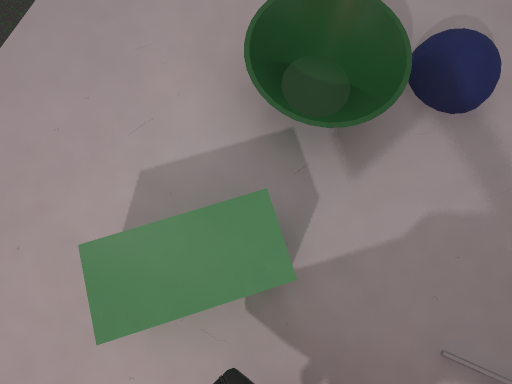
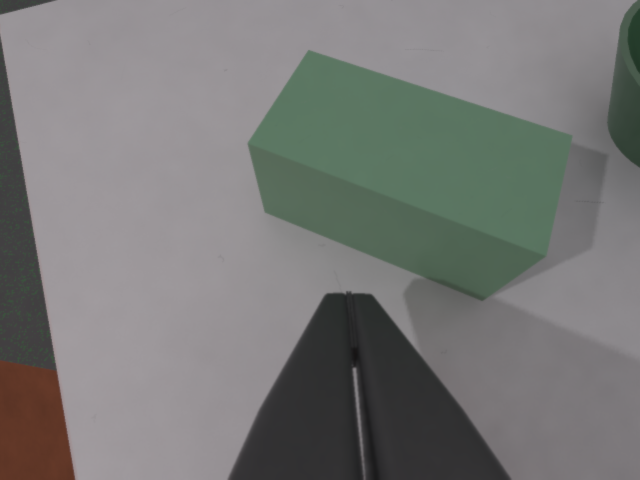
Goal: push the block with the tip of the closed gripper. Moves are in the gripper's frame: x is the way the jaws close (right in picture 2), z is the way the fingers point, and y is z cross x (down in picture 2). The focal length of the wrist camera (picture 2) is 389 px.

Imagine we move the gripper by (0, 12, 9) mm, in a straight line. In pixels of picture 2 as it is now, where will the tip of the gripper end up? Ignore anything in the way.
(345, 312)

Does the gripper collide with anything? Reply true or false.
false

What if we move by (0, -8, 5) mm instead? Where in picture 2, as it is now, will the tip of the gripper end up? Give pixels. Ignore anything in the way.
(348, 270)

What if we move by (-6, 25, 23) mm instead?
(328, 313)

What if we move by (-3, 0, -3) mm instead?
(340, 306)
